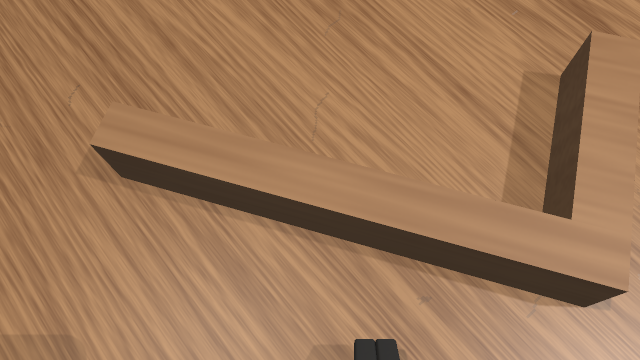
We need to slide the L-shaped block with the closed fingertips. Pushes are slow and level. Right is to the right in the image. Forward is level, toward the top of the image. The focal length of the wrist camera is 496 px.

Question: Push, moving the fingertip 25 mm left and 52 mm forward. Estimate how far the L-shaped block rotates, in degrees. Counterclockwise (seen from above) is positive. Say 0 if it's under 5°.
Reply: -11

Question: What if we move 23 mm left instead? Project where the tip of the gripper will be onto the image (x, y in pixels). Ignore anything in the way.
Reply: [283, 348]

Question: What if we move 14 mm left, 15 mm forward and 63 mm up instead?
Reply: [309, 209]
